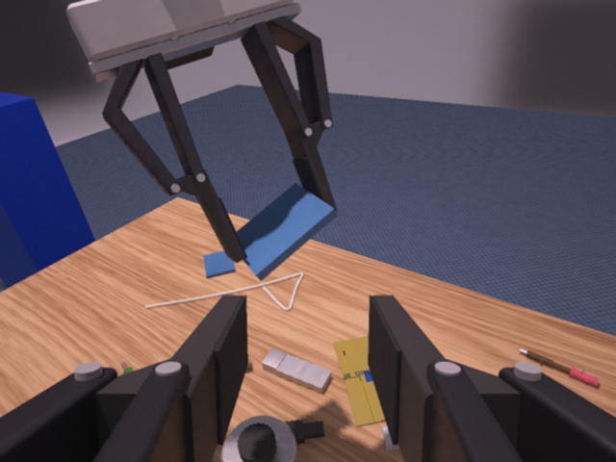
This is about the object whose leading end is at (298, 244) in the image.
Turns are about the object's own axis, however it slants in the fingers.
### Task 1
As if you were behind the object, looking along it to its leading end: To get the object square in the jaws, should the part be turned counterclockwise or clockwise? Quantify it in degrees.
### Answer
16° counterclockwise
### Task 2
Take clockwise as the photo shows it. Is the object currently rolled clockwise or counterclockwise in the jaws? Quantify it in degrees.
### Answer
16° counterclockwise
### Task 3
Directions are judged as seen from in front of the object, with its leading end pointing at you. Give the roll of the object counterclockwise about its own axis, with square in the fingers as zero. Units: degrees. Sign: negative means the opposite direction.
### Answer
+16
